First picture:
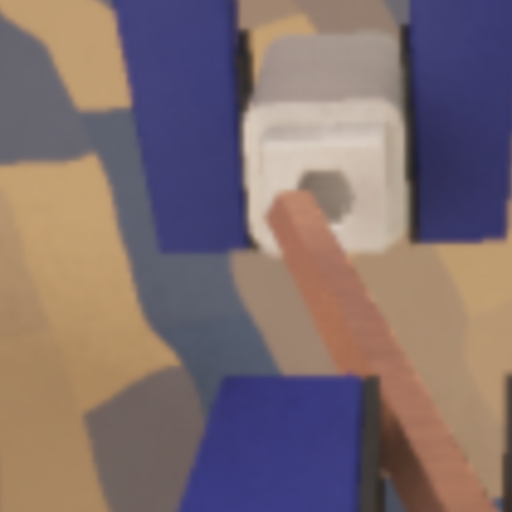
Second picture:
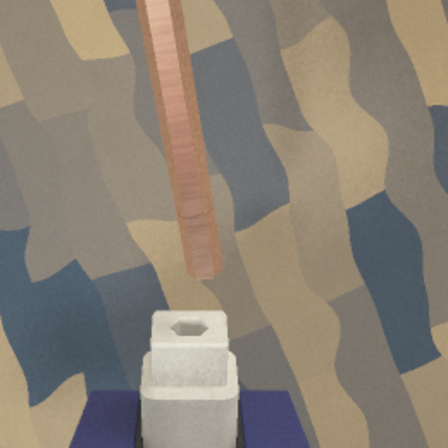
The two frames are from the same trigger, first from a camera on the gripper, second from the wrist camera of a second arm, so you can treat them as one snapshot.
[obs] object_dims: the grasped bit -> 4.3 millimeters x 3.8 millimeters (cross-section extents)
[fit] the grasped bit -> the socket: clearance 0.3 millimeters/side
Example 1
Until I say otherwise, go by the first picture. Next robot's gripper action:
Tilt the grasped bit's rear end 9.8° to the left, pivoting on its leading end. Shift the grasped bit 2.0 mm to the right and 0.8 mm toward the bottom of the picture. Then guide it straight in.
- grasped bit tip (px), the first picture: (293, 215)
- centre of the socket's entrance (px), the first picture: (323, 198)
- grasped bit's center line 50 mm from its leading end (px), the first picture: (420, 453)
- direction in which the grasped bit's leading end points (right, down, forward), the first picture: [-0.21, -0.37, 0.91]
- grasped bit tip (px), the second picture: (206, 272)
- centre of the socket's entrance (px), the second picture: (189, 326)
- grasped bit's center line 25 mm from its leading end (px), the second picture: (166, 48)
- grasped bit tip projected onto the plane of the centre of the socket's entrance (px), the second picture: (205, 329)
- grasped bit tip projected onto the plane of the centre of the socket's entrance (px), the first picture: (297, 189)
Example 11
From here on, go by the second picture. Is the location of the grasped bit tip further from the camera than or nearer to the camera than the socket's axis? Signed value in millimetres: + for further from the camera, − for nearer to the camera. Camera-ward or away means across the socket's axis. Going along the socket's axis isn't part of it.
-0.8
